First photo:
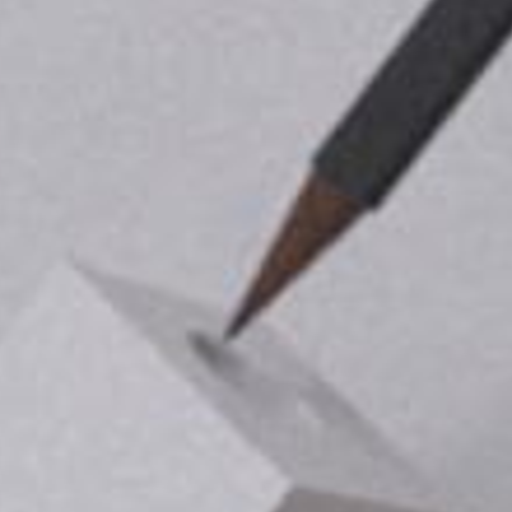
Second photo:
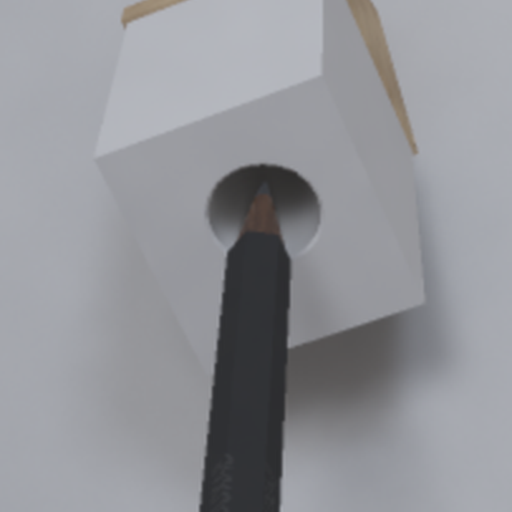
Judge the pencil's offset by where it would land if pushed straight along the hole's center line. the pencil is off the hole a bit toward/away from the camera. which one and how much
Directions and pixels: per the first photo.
toward, 3.2 mm
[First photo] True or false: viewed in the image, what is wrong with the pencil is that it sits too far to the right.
False
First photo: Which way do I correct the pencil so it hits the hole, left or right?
right
